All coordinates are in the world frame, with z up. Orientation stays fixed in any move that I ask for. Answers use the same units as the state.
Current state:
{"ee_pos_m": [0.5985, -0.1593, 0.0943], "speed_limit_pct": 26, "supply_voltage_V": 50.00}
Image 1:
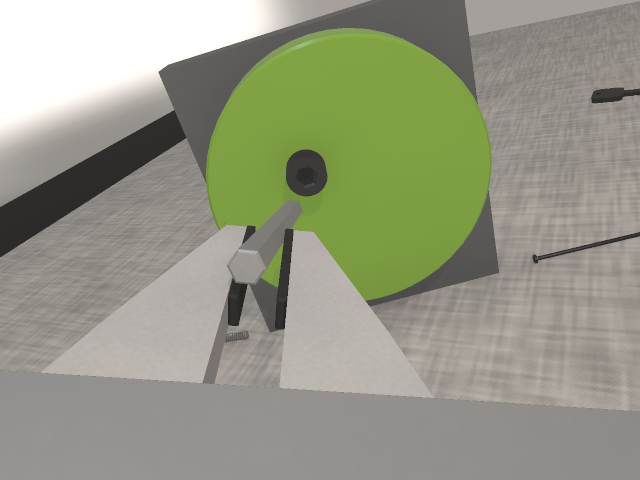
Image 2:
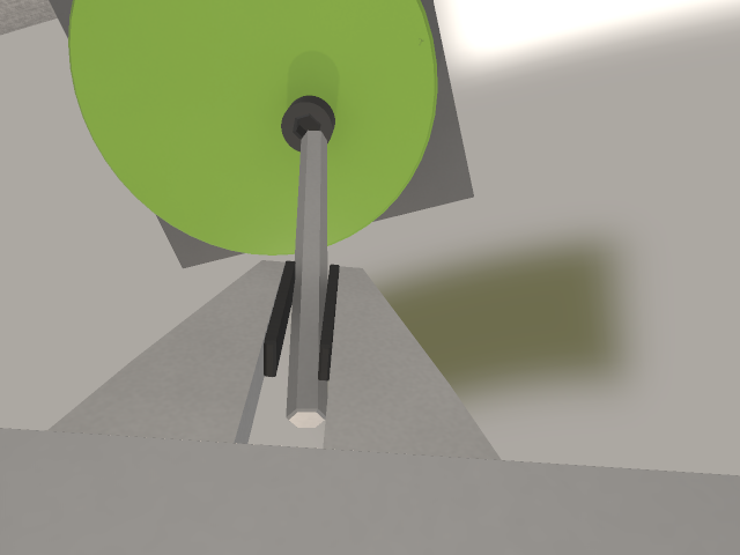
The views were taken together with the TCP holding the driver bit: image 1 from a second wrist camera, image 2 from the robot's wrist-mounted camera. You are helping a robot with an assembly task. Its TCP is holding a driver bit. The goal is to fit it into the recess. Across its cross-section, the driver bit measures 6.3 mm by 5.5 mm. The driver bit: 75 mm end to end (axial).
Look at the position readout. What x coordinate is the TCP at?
0.5985

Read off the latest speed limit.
26%
